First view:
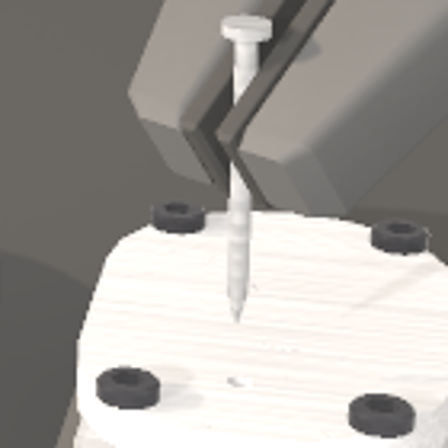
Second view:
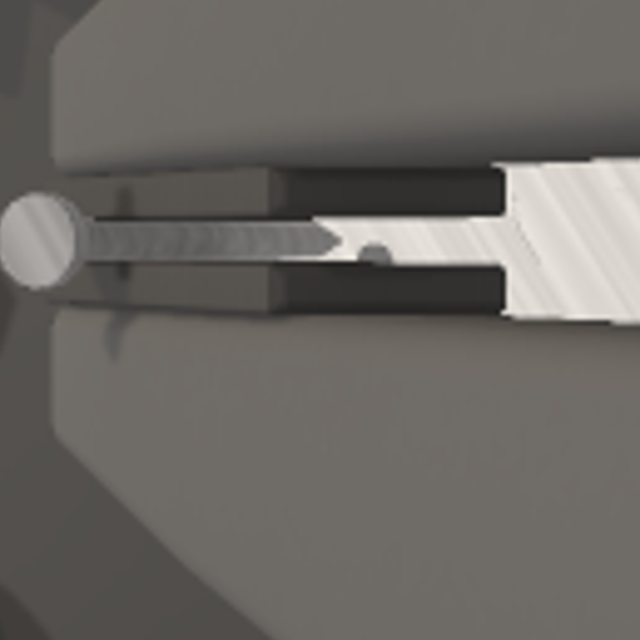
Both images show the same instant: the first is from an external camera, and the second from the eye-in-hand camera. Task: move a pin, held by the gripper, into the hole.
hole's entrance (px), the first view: (240, 382)
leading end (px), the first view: (236, 322)
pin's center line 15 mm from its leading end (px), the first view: (242, 155)
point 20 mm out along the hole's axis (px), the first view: (248, 158)
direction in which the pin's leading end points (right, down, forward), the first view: [0.02, 0.97, 0.24]
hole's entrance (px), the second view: (374, 264)
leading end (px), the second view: (340, 240)
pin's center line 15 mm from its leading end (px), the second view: (178, 240)
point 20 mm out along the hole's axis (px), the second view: (163, 266)
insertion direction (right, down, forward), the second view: [0.65, 0.00, 0.76]
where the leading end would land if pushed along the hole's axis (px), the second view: (387, 240)
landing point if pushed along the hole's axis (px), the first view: (234, 375)
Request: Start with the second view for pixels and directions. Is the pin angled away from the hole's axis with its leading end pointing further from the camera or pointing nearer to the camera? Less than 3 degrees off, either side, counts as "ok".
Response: ok
